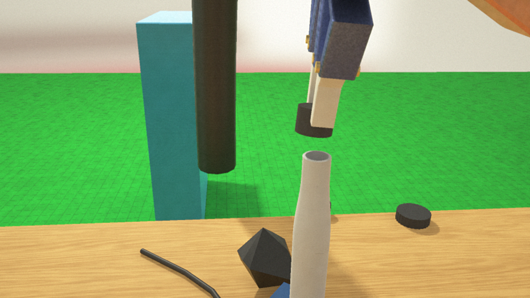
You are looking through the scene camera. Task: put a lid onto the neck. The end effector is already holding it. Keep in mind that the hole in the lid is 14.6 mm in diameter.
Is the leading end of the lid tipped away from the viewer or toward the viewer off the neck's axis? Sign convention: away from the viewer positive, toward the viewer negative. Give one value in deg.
-6
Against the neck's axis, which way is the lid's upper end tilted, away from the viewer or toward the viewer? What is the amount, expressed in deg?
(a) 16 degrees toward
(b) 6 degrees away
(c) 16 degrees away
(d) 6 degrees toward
b
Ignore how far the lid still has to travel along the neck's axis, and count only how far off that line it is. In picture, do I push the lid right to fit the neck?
Yes
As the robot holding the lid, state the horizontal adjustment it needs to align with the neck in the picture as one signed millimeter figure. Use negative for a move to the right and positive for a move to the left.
-2.7 mm
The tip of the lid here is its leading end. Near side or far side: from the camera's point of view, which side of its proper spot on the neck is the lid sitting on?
Far side
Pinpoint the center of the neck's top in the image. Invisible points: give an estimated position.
(317, 155)
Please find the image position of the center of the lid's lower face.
(313, 132)
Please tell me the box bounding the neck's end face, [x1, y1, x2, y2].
[302, 150, 331, 161]
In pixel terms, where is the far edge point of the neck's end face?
(317, 150)
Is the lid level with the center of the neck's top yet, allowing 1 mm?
No
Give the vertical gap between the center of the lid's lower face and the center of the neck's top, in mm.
8.6 mm
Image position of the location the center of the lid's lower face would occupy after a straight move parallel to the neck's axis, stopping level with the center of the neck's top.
(312, 148)
